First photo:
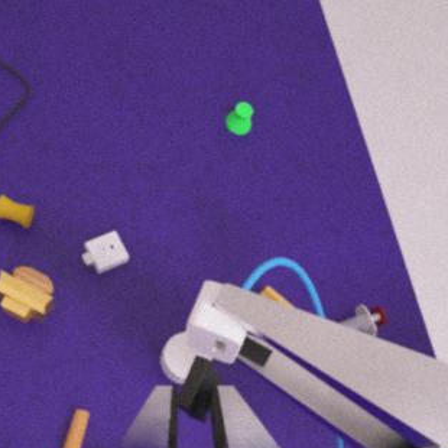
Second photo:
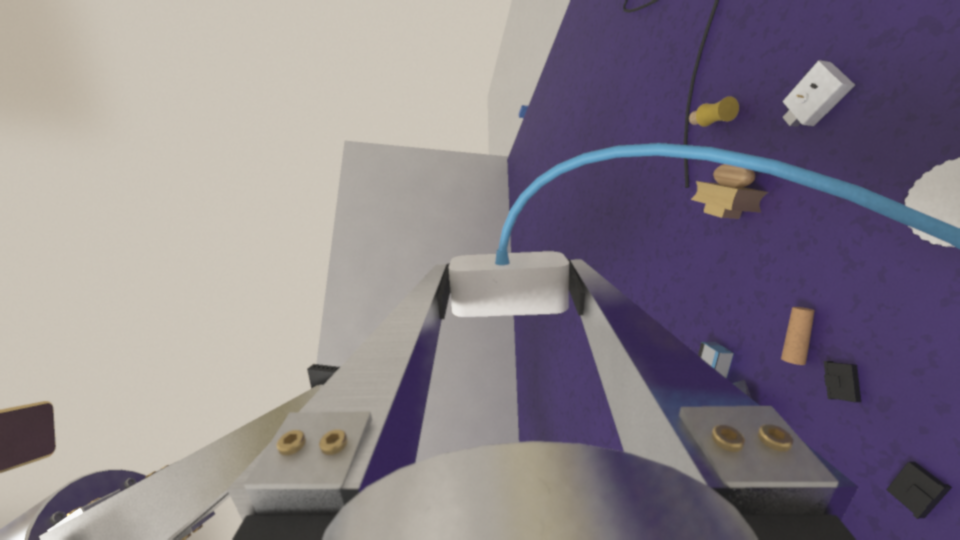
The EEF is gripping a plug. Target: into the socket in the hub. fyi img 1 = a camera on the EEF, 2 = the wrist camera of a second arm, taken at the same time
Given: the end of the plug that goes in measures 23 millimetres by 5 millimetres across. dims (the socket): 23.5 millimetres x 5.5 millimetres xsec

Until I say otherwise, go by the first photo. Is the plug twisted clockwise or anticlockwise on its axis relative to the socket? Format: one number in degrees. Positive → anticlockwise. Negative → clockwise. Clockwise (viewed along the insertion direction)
15
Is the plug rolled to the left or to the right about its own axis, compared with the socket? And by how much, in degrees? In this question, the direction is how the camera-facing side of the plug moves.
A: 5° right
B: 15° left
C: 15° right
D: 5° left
B
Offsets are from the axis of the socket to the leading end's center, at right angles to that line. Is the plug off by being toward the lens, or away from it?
Toward the lens, 83.9 mm.
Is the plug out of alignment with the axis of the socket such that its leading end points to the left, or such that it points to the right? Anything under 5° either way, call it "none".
none
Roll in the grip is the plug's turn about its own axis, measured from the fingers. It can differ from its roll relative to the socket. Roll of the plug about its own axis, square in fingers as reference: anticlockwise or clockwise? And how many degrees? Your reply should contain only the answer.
Anticlockwise, 14°
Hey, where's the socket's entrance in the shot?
(219, 347)
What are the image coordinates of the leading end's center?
(210, 367)
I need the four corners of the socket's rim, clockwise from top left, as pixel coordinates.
(215, 339), (226, 344), (223, 354), (212, 350)
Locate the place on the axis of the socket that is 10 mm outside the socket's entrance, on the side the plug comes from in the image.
(211, 366)
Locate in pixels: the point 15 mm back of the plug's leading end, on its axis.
(191, 410)
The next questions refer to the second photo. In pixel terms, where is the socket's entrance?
(504, 308)
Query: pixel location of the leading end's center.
(330, 368)
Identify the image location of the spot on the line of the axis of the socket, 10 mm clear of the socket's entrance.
(504, 328)
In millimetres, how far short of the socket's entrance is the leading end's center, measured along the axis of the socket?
26.5 mm
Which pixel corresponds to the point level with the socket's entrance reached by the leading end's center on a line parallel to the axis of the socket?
(320, 317)
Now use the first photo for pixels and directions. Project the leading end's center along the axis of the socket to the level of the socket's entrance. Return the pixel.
(241, 293)
